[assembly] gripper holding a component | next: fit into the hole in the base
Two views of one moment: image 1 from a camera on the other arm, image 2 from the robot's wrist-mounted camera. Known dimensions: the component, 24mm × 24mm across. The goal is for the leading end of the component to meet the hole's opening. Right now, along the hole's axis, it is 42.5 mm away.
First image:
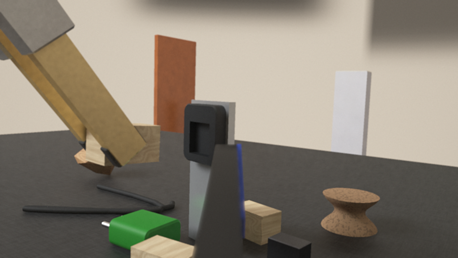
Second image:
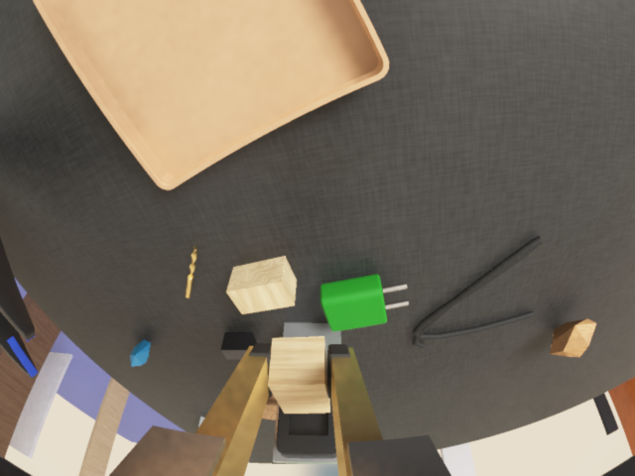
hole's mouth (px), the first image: (198, 138)
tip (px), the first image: (149, 141)
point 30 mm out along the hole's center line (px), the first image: (165, 141)
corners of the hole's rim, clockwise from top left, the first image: (189, 121), (209, 123), (208, 157), (189, 152)
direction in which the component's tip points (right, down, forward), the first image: [0.69, -0.01, 0.73]
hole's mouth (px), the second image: (309, 417)
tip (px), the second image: (307, 392)
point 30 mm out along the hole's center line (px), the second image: (307, 400)
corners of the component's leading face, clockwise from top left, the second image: (286, 373), (329, 372), (330, 412), (284, 413)
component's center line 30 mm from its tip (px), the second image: (299, 369)
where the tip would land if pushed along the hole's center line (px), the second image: (309, 418)
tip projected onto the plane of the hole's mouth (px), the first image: (198, 138)
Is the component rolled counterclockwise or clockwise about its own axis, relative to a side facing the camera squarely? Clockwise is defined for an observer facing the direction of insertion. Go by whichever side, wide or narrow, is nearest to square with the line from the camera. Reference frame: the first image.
clockwise
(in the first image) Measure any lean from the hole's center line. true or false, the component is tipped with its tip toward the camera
false
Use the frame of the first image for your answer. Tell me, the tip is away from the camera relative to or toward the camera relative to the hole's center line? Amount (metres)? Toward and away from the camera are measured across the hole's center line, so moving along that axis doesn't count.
0.0000 m
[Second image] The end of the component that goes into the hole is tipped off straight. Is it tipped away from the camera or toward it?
away
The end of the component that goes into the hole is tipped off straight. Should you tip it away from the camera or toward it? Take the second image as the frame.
toward
